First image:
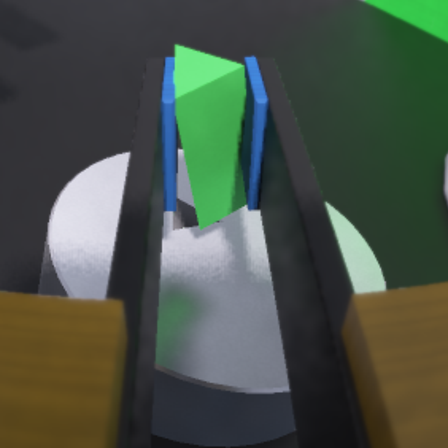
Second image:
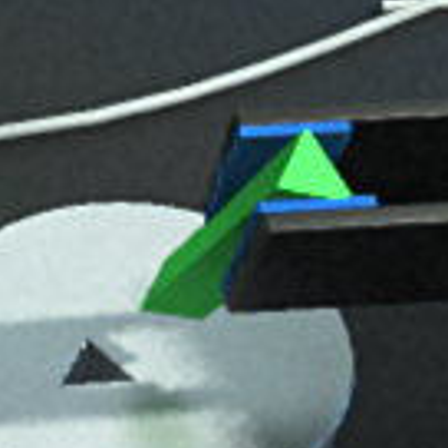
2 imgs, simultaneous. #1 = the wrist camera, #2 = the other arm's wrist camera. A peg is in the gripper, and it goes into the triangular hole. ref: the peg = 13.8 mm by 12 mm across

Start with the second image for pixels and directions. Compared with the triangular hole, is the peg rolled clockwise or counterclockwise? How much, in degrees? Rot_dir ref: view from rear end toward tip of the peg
0°

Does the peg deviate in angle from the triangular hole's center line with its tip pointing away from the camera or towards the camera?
Away

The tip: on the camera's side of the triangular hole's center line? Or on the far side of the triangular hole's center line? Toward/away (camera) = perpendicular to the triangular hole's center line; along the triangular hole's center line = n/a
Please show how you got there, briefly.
The second image: tip at (168, 296), triangular hole at (94, 366)
The first image: tip at (217, 203), triangular hole at (189, 214)
Let g be the gap along the axis, d the offset away from the second image's camera, and s the offset to the right in the second image
s ≈ 12.1 mm
In the second image it looks 14.5 mm out along the axis: 0.7 g + 0.71 d - 0.03 s = 14.5
In the first image it looks 5.2 mm across the axis (right is positive): 1.0 d - 0.08 s = 5.2
Solving: g = 15.0 mm, d = 6.2 mm
=> Far side

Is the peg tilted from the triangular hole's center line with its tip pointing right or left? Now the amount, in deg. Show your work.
Tip at (168, 296)
30 mm back along its center line: (265, 213)
If it were straight, that would be at (192, 159)
The difference has a component of 78.8 px right
At about 6.29 px/mm, that's 78.8 / 6.29 = 12.5 mm
Its rear end leans asin(12.5 / 30) = 25° that way, so its tip points left
=> Left, 25°
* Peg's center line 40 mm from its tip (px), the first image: (198, 76)
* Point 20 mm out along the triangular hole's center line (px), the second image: (103, 290)
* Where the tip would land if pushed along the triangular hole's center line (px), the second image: (158, 352)
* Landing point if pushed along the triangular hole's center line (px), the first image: (200, 250)

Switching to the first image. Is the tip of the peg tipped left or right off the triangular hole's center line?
Right

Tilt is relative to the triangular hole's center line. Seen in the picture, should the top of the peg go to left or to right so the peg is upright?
right
